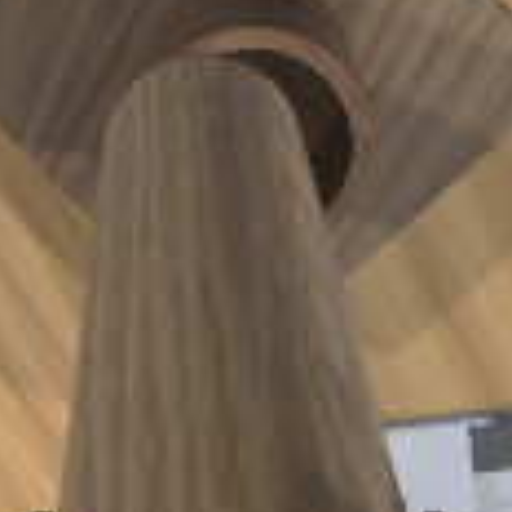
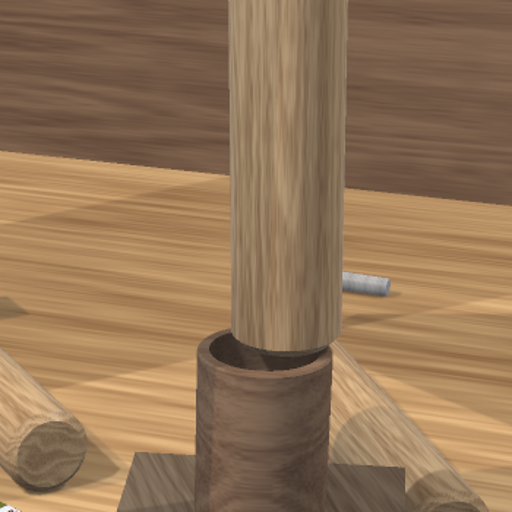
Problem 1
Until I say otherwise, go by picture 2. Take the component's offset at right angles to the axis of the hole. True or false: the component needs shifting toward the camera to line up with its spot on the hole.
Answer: True

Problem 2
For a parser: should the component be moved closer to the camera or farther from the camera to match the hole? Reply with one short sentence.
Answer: It should be moved closer to the camera.

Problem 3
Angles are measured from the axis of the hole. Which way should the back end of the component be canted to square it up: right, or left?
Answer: It should be canted right.

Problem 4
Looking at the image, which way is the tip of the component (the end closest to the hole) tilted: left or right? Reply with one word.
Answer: right

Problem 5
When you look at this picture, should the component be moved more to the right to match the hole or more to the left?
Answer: left

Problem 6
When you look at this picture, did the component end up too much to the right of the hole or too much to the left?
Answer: right
